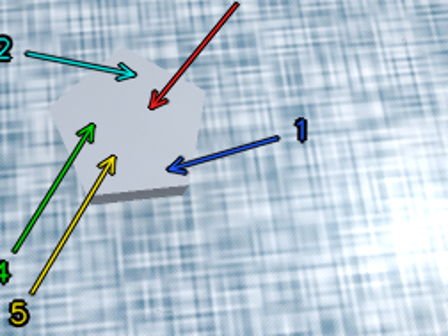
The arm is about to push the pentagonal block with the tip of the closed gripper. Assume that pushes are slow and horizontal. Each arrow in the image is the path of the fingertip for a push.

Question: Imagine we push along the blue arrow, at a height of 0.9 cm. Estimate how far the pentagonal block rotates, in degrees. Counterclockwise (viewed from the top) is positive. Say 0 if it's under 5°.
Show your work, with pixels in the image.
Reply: The push goes from [277, 138] to [169, 169].
In the image, it goes mostly left.
The center of mass is at [130, 131].
The push's line passes below the center of mass.
Pushing left, below the center of mass, turns it clockwise.
Answer: -12
